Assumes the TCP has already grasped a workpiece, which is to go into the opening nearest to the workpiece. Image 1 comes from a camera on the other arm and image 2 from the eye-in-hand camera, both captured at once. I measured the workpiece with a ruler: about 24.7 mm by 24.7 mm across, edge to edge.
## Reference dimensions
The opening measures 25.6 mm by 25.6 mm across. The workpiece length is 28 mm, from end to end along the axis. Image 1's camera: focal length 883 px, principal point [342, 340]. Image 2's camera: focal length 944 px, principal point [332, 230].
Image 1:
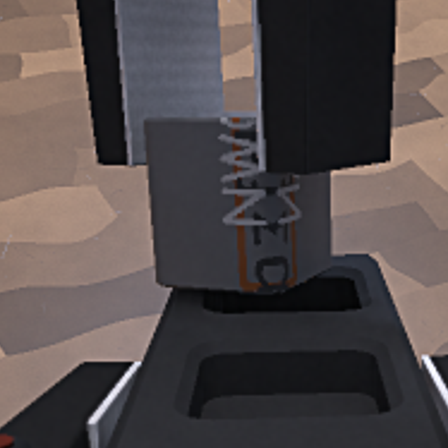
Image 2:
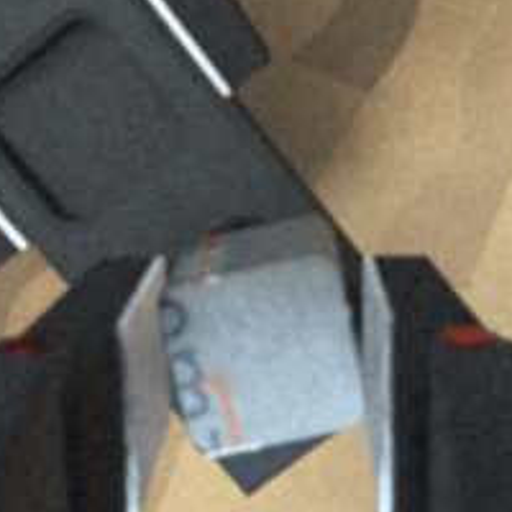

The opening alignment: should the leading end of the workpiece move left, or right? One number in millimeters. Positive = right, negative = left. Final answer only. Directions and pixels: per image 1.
7

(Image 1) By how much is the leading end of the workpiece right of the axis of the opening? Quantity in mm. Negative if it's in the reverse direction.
-7

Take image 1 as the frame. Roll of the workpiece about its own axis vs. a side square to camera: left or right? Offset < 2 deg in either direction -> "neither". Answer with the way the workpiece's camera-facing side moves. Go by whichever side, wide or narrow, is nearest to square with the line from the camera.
Left

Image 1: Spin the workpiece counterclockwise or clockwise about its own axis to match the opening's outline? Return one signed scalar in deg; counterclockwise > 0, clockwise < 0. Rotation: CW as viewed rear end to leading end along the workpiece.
26

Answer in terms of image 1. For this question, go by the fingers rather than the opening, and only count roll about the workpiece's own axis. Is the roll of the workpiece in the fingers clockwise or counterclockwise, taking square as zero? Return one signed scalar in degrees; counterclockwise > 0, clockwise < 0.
12

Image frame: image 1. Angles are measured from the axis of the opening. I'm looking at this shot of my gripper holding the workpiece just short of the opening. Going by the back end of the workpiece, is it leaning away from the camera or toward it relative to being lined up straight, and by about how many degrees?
Away from the camera, 3°
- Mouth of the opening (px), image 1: [287, 287]
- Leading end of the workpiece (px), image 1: [247, 276]
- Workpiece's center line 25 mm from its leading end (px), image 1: [239, 131]
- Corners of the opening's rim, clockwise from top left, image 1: [220, 270], [352, 267], [364, 307], [209, 311]
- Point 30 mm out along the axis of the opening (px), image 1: [282, 115]
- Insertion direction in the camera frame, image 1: [0.00, 0.94, 0.34]
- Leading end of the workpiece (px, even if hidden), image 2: [269, 300]
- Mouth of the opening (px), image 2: [237, 323]
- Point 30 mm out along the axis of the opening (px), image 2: [214, 383]
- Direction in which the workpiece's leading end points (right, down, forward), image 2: [-0.04, -0.21, 0.98]
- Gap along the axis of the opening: 2 mm
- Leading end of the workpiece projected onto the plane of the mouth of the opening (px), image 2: [270, 296]
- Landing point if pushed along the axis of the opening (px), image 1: [247, 288]
